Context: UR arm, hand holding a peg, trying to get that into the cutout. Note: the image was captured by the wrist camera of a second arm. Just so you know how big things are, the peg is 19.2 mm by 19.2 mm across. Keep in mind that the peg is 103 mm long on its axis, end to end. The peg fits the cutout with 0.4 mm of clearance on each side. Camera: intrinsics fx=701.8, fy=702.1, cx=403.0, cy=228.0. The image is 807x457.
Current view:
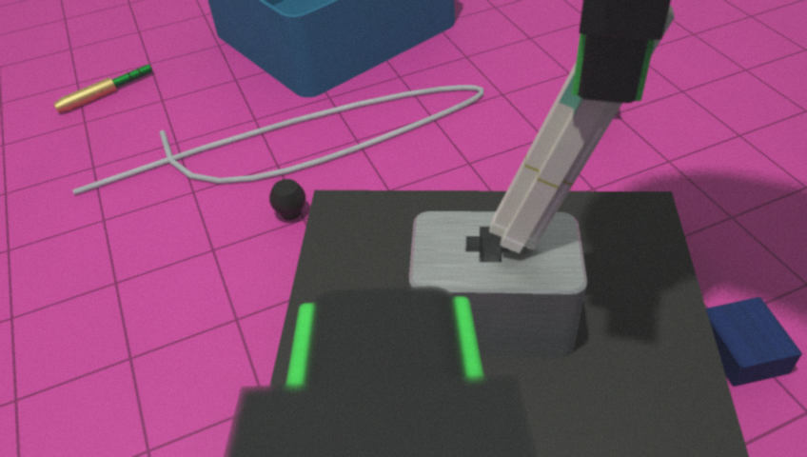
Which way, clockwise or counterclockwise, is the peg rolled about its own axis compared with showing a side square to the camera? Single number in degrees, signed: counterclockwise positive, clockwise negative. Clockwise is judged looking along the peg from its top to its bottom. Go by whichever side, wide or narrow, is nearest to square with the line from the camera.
12

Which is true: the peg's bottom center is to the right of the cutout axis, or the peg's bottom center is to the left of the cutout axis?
right

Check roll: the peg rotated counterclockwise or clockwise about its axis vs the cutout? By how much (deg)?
10 deg clockwise

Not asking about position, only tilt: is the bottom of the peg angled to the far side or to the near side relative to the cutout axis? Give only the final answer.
near side

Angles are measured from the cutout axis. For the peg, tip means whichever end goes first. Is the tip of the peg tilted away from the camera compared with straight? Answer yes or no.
no

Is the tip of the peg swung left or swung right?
It's swung left.

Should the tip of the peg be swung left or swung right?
It should be swung right.

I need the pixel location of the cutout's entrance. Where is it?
(490, 243)

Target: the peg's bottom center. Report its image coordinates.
(511, 236)

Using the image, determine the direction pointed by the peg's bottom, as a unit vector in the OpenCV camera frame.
[-0.31, 0.72, 0.63]

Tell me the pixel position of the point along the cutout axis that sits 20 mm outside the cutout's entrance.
(492, 208)

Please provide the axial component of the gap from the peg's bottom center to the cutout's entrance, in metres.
0.0046

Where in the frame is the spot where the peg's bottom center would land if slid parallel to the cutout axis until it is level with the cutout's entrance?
(511, 243)
